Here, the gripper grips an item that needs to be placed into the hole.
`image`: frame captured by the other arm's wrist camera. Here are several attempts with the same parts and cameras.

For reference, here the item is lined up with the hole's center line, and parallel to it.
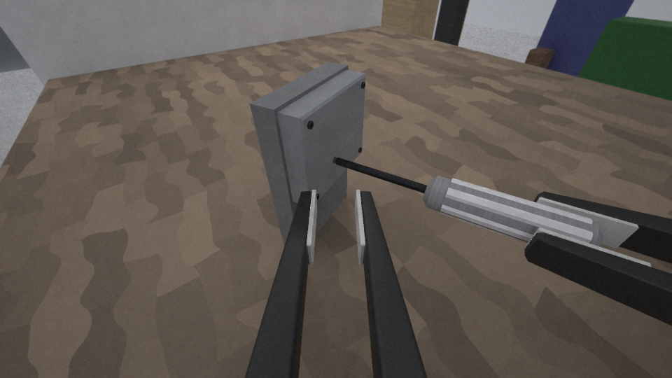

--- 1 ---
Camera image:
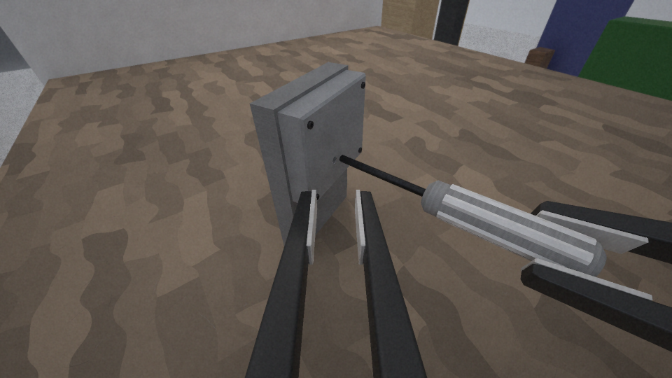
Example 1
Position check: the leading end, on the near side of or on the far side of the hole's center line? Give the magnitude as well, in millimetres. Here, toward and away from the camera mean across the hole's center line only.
2.8 mm to the far side

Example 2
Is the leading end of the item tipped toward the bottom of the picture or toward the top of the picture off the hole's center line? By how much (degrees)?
5° up

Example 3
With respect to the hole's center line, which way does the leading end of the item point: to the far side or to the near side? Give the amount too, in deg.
5° to the far side
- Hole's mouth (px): (334, 160)
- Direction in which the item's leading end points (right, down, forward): [-0.79, -0.39, 0.46]

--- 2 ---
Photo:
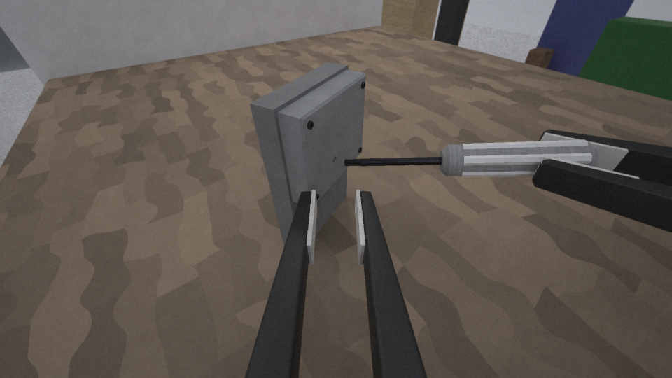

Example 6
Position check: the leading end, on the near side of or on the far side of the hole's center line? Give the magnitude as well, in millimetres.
1.4 mm to the far side

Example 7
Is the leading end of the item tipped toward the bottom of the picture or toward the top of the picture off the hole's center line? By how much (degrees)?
19° down

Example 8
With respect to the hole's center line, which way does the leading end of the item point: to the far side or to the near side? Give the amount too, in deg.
13° to the near side
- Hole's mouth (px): (334, 160)
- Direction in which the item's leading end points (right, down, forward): [-0.98, 0.00, 0.20]

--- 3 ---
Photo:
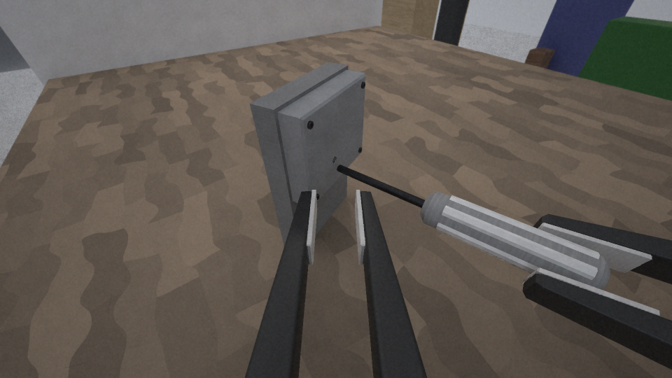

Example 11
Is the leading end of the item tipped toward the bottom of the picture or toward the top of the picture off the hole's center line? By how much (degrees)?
4° up

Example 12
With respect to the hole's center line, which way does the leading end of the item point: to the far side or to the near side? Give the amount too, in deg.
5° to the far side
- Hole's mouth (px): (334, 160)
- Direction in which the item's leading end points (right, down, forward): [-0.80, -0.38, 0.46]

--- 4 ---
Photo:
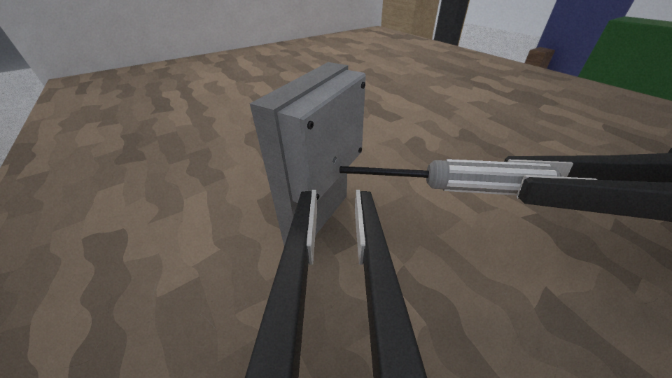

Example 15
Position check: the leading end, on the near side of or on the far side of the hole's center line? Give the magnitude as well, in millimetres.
9.7 mm to the far side

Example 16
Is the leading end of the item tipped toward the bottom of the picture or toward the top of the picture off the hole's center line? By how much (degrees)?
15° down

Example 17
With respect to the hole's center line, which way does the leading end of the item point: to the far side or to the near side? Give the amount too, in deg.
17° to the near side
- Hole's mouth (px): (334, 160)
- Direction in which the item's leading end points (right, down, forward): [-0.99, -0.06, 0.13]

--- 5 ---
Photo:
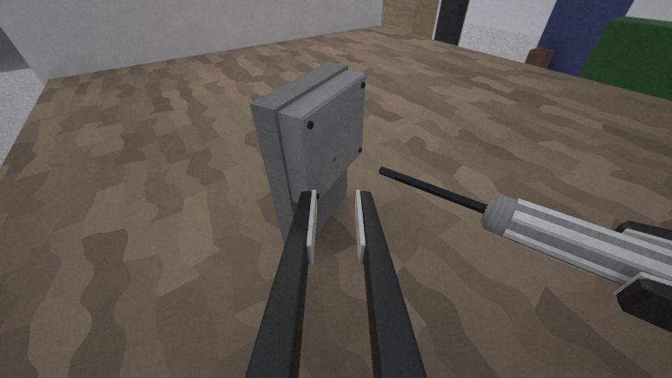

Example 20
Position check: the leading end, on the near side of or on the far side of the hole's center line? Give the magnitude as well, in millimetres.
2.6 mm to the near side

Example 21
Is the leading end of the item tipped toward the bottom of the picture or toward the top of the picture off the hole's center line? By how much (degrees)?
3° up

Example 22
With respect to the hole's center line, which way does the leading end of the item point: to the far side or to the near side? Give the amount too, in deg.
4° to the far side
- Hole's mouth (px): (334, 160)
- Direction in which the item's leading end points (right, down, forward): [-0.81, -0.37, 0.45]

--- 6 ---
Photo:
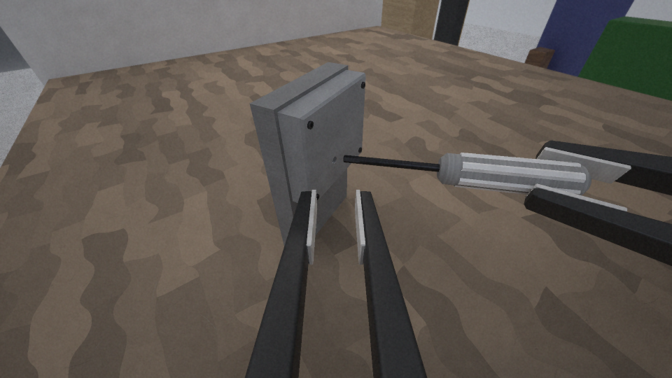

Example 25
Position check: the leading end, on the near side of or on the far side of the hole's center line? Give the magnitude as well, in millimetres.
0.6 mm to the far side

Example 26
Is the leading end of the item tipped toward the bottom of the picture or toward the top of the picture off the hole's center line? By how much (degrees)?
12° down

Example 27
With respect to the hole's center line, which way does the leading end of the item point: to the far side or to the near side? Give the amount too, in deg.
14° to the near side
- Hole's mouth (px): (334, 160)
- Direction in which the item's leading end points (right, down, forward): [-0.98, -0.12, 0.18]
